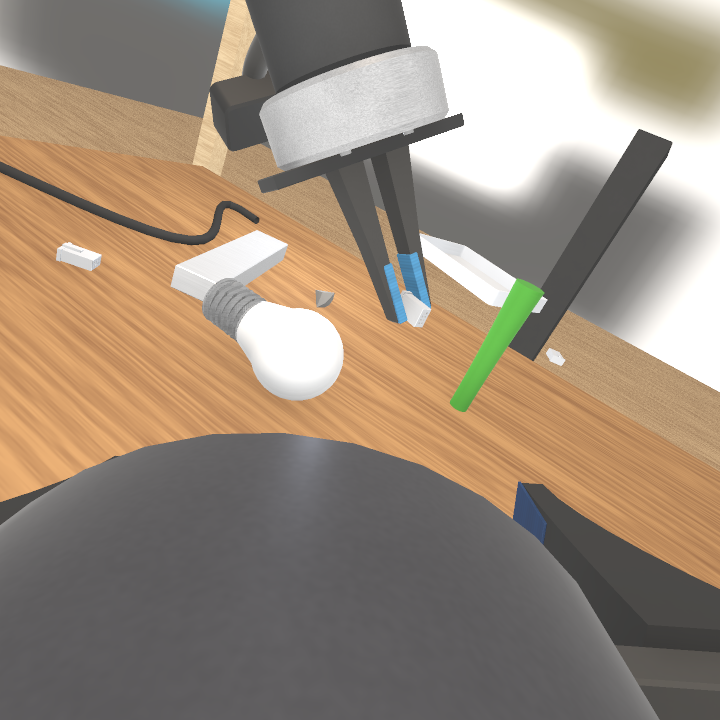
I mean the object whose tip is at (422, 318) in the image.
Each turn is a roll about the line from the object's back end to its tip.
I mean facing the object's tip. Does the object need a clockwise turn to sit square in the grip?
no
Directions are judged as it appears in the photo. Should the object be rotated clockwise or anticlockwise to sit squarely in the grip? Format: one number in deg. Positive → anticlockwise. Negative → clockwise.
31
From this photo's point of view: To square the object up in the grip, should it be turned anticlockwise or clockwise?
anticlockwise
